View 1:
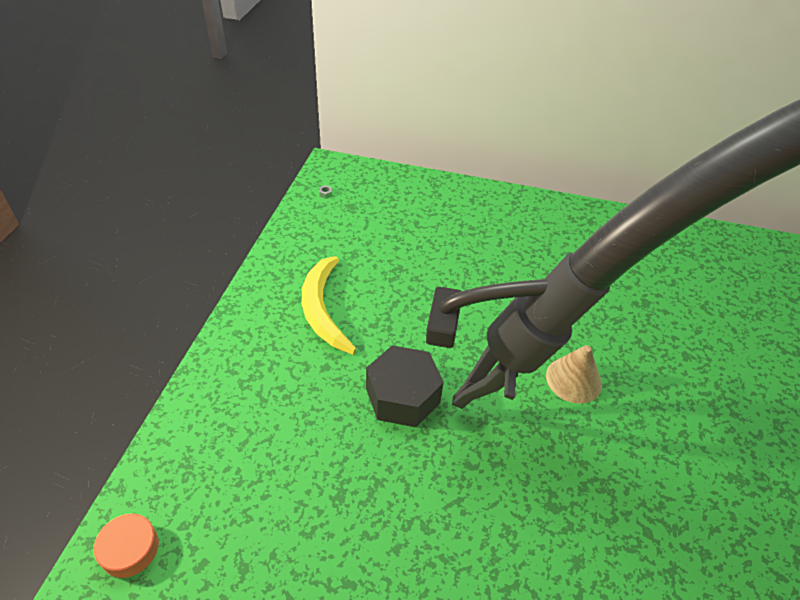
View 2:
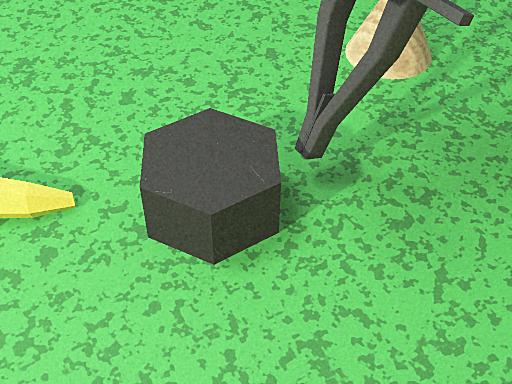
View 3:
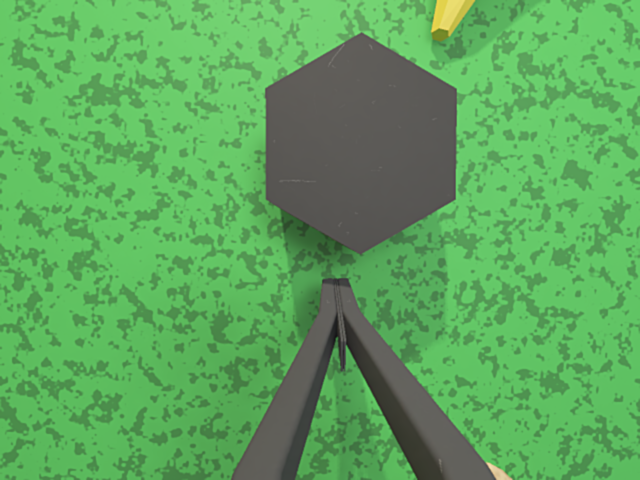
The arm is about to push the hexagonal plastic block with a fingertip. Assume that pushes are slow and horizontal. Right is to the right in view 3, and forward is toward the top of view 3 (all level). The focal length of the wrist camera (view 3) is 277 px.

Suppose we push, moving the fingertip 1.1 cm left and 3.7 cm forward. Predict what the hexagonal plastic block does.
It slides, and turns clockwise by about 15° (seen from above).
